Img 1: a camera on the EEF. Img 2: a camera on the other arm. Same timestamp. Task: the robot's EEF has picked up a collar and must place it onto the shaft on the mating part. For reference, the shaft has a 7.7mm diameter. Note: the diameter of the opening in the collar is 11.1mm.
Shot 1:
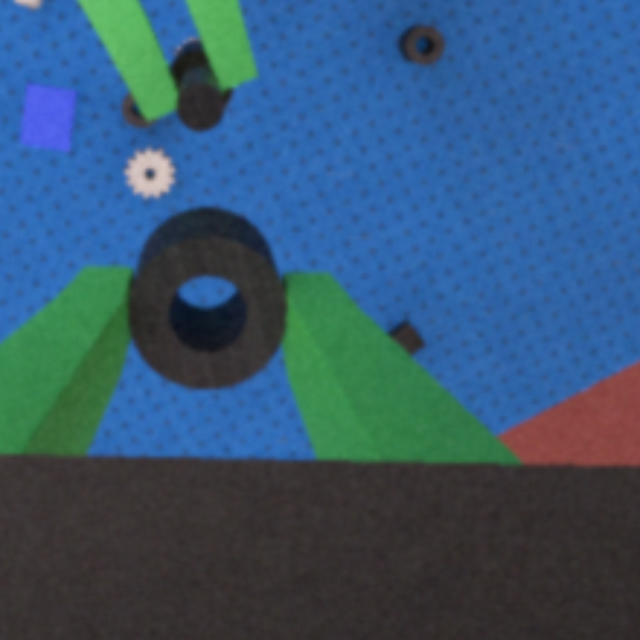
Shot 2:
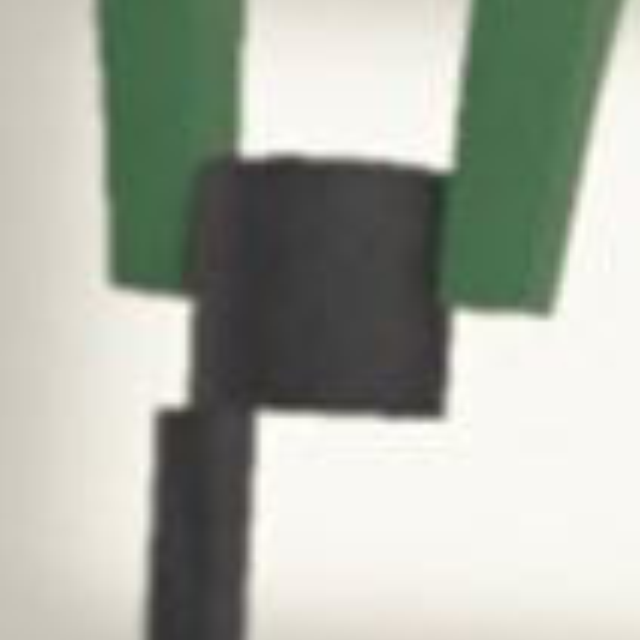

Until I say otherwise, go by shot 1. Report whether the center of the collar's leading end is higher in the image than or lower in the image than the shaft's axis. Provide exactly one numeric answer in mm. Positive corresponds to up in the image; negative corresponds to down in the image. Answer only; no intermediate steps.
-27.0
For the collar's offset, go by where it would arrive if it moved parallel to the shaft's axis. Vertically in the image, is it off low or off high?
Low
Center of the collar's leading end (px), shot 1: [206, 274]
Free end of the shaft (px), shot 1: [200, 107]
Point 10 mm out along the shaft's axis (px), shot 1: [201, 114]
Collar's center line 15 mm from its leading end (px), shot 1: [207, 303]
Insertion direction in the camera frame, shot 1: [-0.06, -0.19, 0.98]
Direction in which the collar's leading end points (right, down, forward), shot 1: [-0.06, -0.19, 0.98]
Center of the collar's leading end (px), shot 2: [316, 416]
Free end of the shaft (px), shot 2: [207, 406]
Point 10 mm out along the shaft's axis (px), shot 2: [214, 263]
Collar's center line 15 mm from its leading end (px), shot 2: [326, 236]
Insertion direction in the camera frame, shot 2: [-0.05, 1.00, 0.08]
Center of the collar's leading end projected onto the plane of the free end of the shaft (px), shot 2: [316, 417]
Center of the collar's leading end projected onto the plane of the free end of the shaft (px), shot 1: [206, 274]
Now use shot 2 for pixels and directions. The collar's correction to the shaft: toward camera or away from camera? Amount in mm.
Toward camera, 25.7 mm.
